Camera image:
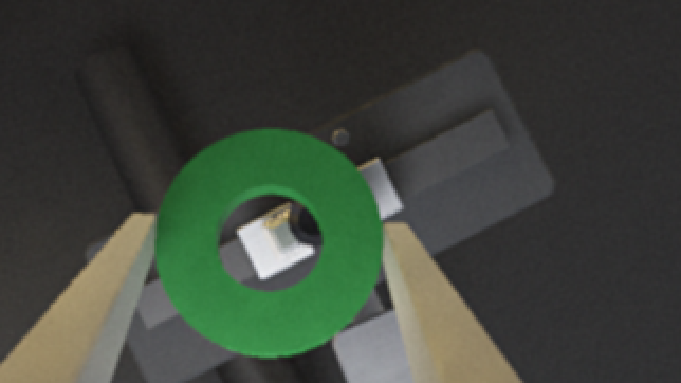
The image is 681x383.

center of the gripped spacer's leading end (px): (271, 243)
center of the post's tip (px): (313, 219)
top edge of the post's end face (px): (313, 203)
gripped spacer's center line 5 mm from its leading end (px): (269, 238)
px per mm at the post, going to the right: 5.4
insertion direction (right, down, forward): [0.00, 0.06, 1.00]
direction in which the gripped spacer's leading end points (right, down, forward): [-0.03, 0.28, 0.96]
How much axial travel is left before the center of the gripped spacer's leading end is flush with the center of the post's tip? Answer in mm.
Hard to tell from nearly end-on: about 0 to 12 mm. A side view would settle it.
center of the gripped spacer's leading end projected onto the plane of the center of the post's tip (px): (273, 243)
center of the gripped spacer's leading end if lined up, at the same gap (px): (313, 219)
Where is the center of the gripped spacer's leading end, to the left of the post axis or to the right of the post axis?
left
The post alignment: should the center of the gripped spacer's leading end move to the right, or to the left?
right
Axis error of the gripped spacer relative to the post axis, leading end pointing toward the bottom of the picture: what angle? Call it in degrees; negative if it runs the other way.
13
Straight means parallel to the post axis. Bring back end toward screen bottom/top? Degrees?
Toward screen bottom, 13°
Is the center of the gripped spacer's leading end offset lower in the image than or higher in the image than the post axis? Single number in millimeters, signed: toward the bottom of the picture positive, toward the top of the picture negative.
4
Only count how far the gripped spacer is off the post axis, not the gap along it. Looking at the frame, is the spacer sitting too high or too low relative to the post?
Too low
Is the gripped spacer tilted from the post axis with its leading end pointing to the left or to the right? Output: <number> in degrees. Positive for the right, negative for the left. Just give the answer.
-2
